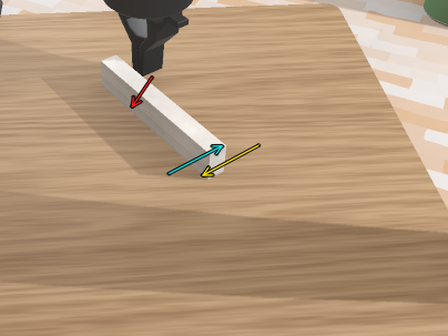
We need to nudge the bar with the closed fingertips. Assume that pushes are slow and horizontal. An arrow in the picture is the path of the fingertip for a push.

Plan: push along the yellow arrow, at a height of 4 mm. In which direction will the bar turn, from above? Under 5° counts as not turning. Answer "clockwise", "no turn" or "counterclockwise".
clockwise
